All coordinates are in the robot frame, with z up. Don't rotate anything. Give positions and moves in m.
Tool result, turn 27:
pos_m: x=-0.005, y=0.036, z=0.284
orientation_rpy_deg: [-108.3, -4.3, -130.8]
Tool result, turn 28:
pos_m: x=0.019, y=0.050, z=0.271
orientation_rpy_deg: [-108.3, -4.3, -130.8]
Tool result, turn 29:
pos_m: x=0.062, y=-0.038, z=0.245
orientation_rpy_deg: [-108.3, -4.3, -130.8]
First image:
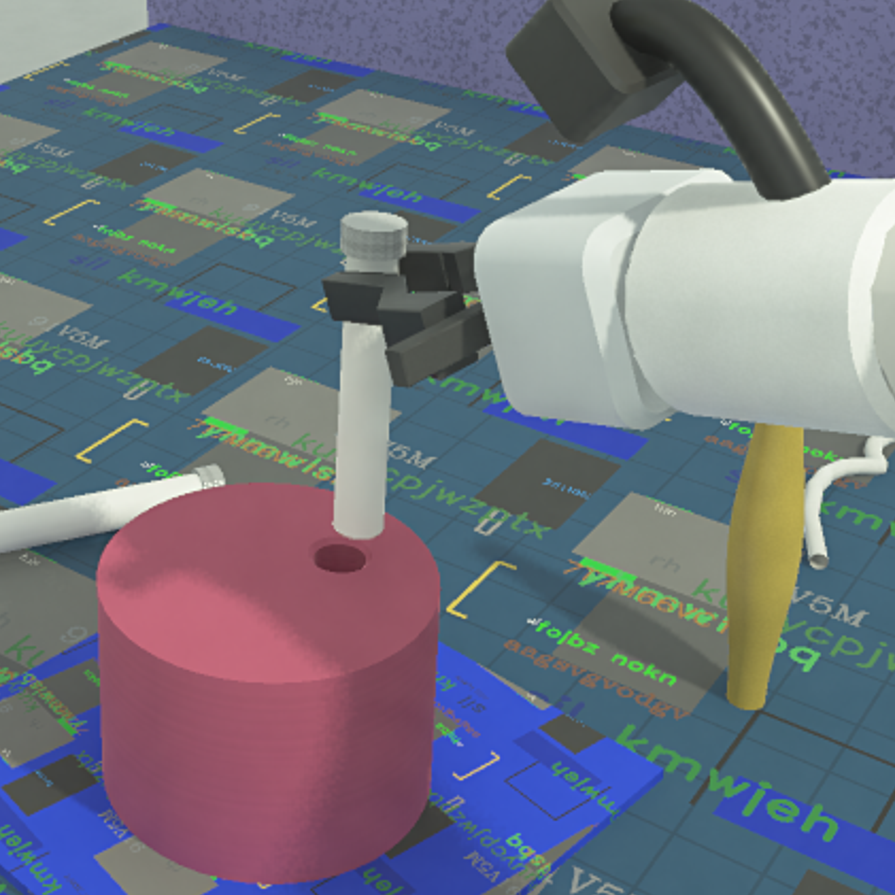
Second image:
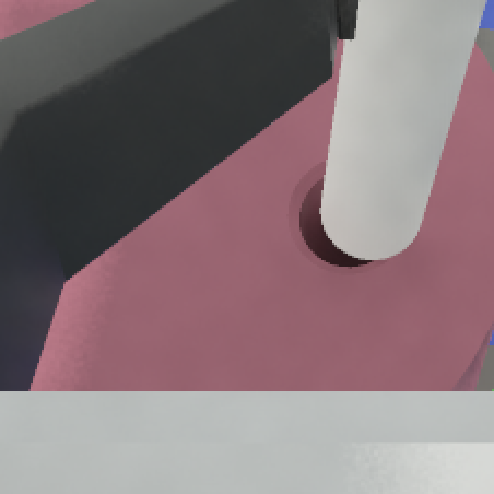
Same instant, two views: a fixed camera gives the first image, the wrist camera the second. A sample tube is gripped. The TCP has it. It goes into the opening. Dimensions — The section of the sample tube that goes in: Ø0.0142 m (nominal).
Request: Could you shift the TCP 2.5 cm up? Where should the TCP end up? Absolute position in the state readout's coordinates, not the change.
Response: x=0.062, y=-0.038, z=0.270

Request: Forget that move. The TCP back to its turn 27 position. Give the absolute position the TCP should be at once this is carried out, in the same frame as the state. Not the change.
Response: x=-0.005, y=0.036, z=0.284
